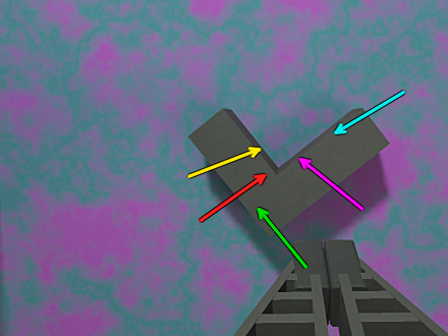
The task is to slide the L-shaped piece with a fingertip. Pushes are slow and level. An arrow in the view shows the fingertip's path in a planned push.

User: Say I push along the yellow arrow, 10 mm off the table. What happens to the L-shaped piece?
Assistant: It slides, and turns clockwise by about 15° (seen from above).
